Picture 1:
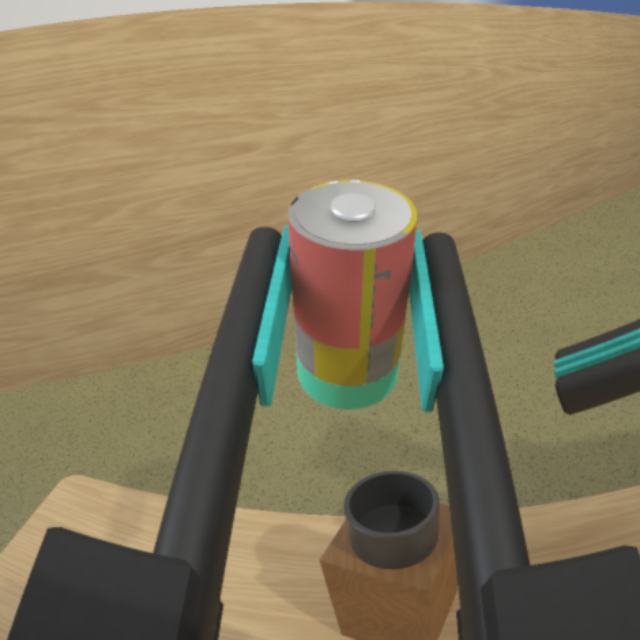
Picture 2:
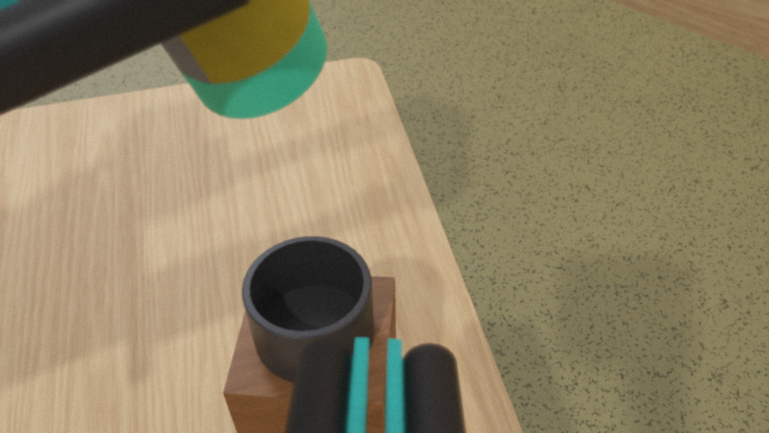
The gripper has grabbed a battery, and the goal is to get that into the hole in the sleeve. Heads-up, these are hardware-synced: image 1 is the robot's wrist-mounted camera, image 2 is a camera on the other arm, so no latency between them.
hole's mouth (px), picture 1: (391, 501)
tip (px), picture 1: (347, 370)
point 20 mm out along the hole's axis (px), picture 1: (387, 461)
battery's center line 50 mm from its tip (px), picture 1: (353, 209)
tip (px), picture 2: (261, 64)
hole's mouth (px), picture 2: (306, 283)
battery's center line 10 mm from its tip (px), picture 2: (239, 25)
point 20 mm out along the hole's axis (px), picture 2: (297, 225)
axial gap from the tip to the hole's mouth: 56.5 mm
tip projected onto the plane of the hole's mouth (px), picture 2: (294, 259)
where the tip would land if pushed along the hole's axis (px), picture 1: (365, 505)

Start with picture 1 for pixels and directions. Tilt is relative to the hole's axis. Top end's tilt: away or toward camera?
toward

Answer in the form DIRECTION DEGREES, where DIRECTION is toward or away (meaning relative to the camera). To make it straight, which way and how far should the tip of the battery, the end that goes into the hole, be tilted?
toward 16.3

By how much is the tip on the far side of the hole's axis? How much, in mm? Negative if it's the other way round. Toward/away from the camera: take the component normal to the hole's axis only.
-0.6

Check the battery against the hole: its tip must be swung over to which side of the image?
Right

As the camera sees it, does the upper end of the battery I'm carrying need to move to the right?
No
